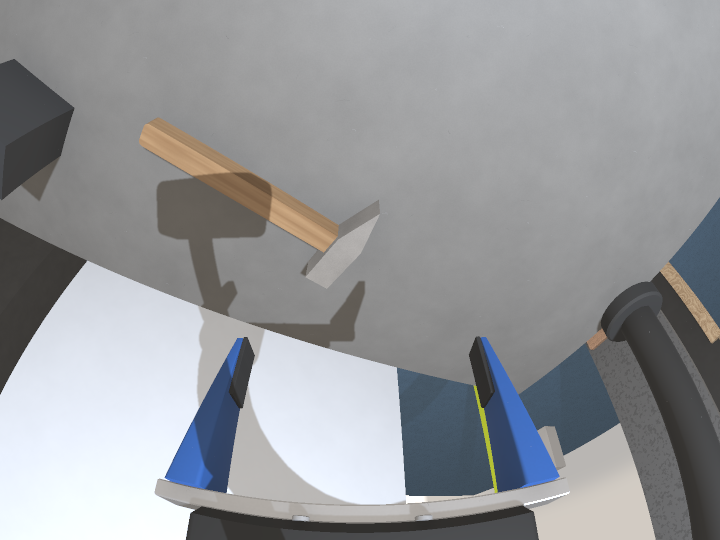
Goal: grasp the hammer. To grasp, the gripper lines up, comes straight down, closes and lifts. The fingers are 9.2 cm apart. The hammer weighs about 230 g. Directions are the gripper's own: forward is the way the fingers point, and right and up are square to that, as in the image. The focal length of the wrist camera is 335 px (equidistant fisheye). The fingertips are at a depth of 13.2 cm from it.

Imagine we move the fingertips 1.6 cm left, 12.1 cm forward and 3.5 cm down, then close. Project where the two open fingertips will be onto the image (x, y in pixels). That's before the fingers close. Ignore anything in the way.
(279, 244) and (402, 243)

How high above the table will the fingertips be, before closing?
1.6 cm

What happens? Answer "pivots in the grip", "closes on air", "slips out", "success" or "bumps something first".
success
